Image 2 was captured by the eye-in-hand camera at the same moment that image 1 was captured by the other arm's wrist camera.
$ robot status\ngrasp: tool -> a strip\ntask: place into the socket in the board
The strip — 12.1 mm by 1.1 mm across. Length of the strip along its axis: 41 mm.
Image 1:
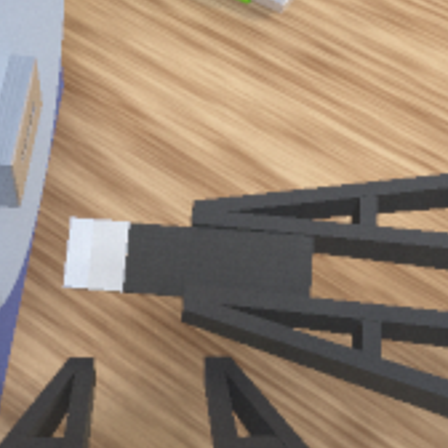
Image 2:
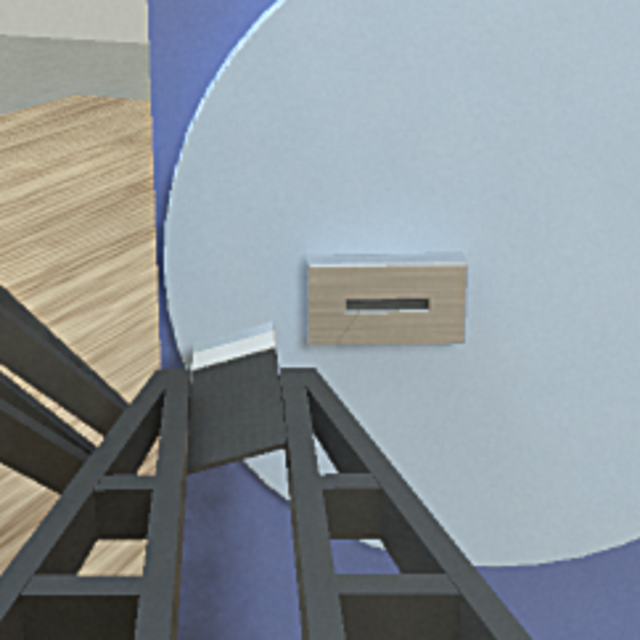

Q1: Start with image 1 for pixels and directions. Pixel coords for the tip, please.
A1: [67, 252]
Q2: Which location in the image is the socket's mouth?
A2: [28, 132]
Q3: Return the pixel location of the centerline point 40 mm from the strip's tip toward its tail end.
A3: [306, 271]
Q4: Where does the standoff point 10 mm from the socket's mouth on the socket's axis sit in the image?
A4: [82, 137]
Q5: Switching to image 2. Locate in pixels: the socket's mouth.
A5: [387, 305]
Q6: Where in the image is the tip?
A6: [233, 336]
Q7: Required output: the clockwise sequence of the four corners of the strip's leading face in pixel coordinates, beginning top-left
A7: [193, 344], [272, 321], [274, 328], [195, 350]
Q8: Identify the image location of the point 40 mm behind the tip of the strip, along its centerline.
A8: [237, 455]
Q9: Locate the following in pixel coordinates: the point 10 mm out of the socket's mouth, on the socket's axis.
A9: [396, 329]
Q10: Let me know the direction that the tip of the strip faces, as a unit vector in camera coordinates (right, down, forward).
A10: [0.03, -0.24, 0.97]
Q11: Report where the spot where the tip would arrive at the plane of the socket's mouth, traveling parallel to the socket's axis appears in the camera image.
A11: [233, 309]
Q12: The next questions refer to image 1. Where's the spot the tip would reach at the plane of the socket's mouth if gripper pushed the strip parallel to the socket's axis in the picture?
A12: [4, 245]
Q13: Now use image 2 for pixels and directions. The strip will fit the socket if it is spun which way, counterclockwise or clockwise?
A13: clockwise
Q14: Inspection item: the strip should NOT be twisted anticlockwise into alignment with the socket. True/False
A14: True
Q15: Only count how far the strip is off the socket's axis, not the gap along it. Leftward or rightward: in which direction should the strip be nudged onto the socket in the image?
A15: Rightward
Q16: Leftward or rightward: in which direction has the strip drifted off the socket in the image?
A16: Leftward
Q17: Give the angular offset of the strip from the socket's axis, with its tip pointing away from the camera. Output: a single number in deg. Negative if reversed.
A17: 3
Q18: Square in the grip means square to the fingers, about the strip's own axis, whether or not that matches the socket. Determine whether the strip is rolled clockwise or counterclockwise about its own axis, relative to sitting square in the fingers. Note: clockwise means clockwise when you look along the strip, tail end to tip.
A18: Counterclockwise
